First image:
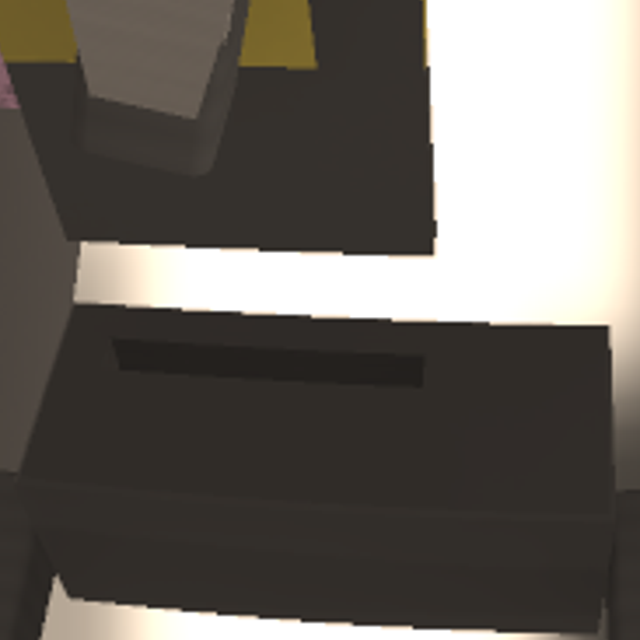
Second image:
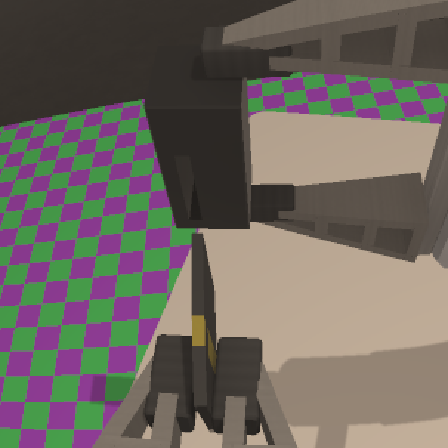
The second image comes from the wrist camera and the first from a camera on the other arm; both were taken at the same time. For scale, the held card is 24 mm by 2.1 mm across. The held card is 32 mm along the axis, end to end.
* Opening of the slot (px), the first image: (261, 363)
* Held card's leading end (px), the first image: (248, 239)
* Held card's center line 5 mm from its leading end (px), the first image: (237, 187)
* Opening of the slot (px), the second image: (189, 190)
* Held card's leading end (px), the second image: (203, 262)
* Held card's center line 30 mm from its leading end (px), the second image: (208, 410)
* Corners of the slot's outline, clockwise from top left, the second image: (174, 155), (189, 155), (202, 220), (189, 220)
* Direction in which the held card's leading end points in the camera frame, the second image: [-0.07, -0.77, 0.63]
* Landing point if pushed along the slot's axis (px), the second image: (210, 185)
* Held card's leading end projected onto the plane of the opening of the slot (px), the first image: (280, 417)

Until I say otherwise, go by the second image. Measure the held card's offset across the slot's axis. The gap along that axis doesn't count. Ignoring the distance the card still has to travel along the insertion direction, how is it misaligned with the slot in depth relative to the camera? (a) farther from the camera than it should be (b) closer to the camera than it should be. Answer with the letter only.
b

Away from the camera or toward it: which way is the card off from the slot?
toward

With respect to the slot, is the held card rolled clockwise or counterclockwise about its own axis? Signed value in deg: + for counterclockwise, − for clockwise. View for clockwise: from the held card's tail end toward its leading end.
0

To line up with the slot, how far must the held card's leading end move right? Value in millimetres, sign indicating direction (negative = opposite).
-4.6

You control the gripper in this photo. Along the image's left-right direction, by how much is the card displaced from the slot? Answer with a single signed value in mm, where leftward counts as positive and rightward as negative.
-4.6 mm

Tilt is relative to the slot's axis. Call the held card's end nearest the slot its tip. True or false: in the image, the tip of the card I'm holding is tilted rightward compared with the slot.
False

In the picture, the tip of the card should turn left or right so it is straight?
right
